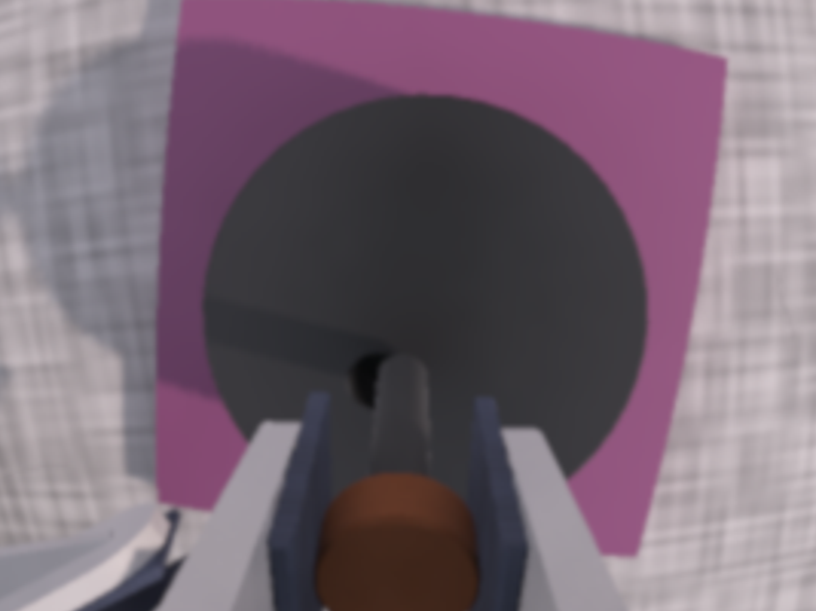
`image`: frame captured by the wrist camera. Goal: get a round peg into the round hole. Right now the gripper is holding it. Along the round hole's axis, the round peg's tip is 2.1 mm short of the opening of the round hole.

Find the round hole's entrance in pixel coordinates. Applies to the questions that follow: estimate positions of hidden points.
[377, 382]
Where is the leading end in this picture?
[402, 374]
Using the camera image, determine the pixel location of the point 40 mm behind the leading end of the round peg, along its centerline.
[397, 544]
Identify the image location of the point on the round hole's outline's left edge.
[349, 376]
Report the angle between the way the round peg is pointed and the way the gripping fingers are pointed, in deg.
0°
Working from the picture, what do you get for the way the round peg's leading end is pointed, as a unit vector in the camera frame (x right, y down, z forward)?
[0.01, -0.33, 0.94]
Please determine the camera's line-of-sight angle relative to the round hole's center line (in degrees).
18°
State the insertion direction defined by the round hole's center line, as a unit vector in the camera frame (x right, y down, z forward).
[0.04, -0.22, 0.98]
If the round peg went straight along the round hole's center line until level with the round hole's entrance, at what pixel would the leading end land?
[403, 370]
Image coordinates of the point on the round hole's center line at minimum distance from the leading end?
[376, 387]
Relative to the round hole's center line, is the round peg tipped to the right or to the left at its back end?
Right
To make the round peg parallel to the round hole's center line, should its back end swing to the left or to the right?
Left
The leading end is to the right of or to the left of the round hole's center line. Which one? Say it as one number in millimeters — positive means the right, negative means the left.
3.3
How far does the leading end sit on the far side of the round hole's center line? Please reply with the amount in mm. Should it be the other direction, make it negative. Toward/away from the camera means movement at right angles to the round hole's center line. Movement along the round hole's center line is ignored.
-2.6
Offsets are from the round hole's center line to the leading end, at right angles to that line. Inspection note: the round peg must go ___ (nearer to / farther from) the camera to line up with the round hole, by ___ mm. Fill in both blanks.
Farther from, 2.6 mm
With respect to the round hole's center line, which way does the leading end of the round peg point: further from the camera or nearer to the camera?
Nearer
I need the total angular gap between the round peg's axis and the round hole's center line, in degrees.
7°
